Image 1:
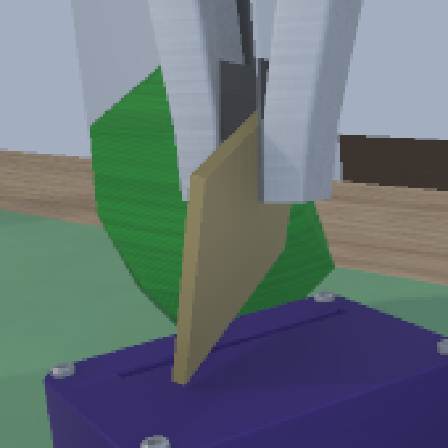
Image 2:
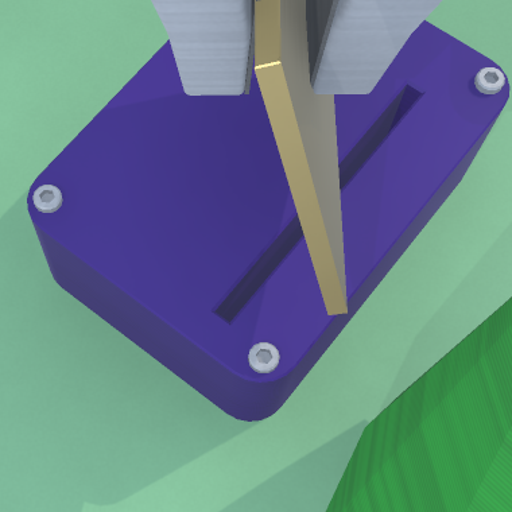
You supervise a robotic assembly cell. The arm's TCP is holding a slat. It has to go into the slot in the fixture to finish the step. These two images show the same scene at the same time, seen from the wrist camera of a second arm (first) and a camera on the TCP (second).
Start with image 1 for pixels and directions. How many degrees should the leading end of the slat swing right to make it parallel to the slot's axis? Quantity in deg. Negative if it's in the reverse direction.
10

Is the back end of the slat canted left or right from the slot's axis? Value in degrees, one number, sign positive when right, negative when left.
10

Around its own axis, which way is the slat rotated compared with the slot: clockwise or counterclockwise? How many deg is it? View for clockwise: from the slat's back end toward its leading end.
38° counterclockwise

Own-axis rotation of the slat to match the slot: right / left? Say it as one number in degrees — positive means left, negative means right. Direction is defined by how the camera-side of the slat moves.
38

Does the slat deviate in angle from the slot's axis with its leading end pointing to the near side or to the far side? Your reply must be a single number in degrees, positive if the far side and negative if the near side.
19

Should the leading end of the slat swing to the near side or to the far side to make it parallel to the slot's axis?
Near side

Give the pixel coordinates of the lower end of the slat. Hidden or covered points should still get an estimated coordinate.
[233, 308]

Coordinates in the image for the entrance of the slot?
[237, 340]

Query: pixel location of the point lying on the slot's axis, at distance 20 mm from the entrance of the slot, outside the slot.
[229, 264]

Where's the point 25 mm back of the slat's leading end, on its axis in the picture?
[244, 224]

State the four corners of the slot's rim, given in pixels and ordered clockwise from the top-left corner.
[116, 373], [337, 308], [345, 312], [122, 377]

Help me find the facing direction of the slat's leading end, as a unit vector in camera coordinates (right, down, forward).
[-0.13, 0.85, 0.52]

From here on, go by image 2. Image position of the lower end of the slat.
[330, 173]

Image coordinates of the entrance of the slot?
[322, 196]

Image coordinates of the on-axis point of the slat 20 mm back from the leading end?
[310, 92]

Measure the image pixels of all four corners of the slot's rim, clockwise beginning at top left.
[407, 82], [422, 91], [230, 321], [214, 310]

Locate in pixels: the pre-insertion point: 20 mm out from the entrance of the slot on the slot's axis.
[340, 138]

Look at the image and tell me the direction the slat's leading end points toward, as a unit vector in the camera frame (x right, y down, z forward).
[0.32, 0.50, 0.80]

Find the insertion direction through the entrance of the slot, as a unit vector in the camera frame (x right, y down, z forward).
[0.03, 0.31, 0.95]

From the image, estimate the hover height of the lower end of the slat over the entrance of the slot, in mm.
8

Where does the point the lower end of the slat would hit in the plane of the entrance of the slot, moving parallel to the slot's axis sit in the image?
[323, 196]

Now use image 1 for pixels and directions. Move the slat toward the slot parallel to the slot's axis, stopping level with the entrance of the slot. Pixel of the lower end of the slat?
[236, 340]
